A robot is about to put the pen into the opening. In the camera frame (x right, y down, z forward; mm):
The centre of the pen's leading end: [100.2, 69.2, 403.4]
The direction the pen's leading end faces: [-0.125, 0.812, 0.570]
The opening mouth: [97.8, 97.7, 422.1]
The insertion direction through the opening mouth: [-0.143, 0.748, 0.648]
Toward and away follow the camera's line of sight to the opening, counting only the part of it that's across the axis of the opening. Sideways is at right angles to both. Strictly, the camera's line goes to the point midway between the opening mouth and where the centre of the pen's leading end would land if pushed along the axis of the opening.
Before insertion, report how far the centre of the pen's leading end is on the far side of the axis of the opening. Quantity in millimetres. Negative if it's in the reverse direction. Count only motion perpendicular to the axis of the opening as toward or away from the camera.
3

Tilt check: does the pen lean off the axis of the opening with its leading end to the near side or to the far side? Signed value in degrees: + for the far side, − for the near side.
-5

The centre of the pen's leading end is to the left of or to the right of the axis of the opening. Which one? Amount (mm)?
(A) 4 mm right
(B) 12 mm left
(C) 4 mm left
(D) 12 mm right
C

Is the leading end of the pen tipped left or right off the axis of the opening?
Right
